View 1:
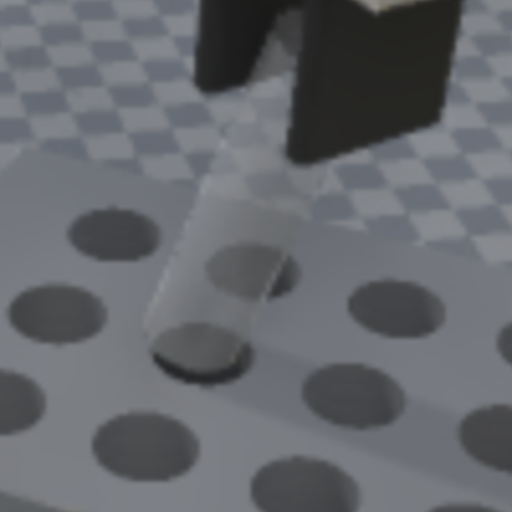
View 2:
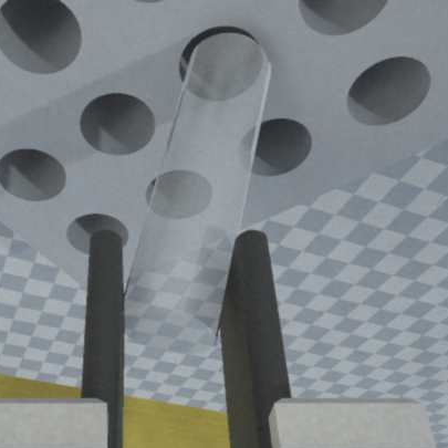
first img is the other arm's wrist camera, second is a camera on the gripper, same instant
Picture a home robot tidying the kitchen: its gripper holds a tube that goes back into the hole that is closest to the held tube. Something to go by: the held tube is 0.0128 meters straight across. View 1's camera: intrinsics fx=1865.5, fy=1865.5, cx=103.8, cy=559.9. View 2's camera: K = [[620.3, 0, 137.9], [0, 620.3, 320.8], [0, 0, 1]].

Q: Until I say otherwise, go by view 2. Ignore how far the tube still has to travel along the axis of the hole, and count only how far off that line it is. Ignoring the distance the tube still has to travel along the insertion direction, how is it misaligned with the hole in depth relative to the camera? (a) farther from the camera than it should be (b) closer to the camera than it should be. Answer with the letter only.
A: b
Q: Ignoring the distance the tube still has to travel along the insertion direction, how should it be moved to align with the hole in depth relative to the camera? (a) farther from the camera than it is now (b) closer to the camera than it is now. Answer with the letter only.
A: a
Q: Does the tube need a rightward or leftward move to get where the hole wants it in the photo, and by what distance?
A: Leftward, 2 mm
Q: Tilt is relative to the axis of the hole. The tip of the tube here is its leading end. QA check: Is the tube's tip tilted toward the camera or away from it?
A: The tip is tilted 6° toward the camera.
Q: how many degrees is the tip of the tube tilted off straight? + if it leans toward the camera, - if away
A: +6°
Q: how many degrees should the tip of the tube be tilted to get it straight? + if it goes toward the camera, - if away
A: -6°
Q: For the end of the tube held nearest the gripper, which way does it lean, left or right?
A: left
